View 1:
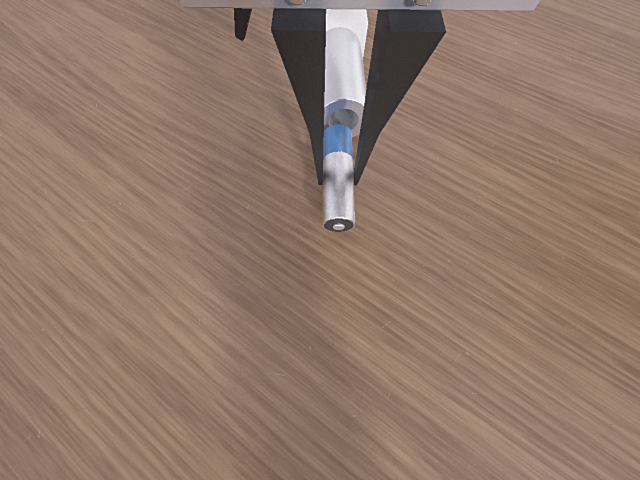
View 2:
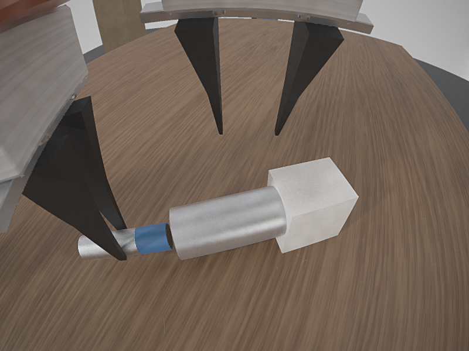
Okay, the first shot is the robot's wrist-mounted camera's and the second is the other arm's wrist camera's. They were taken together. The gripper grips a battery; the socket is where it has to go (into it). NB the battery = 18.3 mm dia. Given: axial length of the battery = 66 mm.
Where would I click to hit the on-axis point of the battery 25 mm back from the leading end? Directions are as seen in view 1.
x=337, y=166
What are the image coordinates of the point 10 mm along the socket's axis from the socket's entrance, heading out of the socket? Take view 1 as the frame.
x=344, y=133
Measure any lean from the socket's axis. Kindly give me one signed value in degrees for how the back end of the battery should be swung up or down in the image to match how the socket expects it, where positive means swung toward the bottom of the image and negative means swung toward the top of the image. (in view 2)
+2°
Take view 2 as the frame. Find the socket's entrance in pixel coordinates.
x=175, y=234
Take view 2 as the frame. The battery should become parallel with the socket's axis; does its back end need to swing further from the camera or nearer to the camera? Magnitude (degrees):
1° nearer
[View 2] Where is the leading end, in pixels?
x=169, y=235
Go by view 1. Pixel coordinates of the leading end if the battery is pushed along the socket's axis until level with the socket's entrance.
x=337, y=128
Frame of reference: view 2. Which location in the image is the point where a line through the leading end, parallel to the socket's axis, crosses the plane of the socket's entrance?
x=177, y=234
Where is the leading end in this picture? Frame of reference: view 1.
x=337, y=134
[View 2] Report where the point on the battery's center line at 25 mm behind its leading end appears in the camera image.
x=134, y=241
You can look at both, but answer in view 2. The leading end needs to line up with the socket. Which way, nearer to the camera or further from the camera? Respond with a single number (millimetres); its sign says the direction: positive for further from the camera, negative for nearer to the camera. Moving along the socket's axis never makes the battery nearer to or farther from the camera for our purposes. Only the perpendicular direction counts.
-7
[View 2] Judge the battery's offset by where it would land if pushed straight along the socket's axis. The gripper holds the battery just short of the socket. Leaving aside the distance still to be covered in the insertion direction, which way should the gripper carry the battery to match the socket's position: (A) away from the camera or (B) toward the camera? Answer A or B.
B
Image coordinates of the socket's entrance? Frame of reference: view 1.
x=343, y=121
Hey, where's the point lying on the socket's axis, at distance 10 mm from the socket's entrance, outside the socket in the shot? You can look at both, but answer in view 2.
x=160, y=237
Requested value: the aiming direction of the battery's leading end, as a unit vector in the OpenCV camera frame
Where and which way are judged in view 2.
[0.98, -0.18, 0.12]
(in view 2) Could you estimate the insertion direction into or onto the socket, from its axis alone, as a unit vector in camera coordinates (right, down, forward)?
[0.97, -0.21, 0.14]
